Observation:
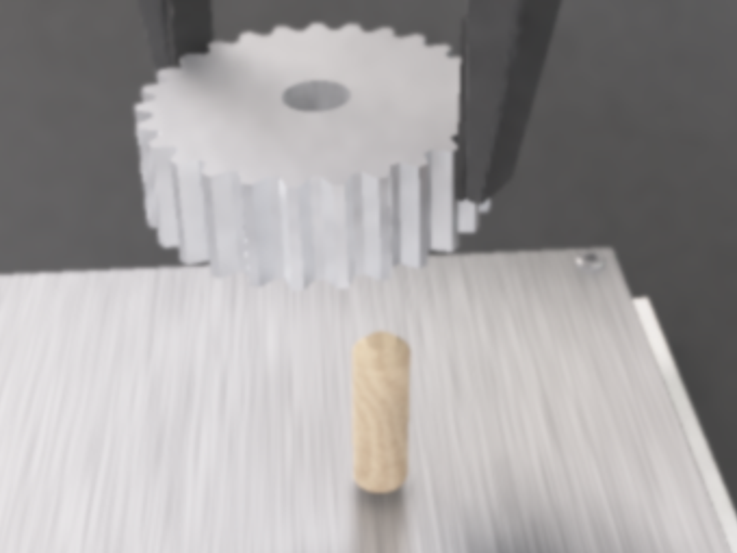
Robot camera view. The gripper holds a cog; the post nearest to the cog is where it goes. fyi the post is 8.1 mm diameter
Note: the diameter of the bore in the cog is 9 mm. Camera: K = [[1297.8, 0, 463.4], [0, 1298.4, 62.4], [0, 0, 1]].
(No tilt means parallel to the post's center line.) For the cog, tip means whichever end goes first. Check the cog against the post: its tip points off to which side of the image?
Right
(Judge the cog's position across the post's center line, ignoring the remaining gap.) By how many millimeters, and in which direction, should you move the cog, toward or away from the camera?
5 mm toward the camera
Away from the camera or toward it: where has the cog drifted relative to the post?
Away from it
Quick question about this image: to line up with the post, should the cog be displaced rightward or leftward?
It should be displaced rightward.
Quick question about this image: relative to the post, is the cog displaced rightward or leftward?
It's displaced leftward.
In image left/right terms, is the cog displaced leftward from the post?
Yes
